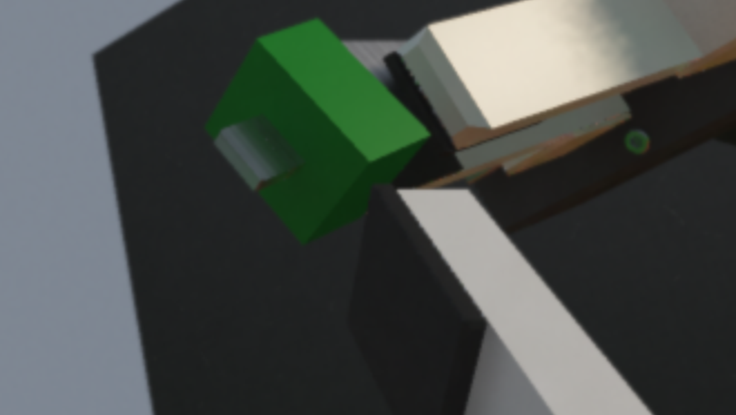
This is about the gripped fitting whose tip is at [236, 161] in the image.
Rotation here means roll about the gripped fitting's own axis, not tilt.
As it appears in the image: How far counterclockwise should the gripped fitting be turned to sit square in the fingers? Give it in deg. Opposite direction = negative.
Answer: -13
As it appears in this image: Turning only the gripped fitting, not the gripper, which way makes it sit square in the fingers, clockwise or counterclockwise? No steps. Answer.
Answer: clockwise
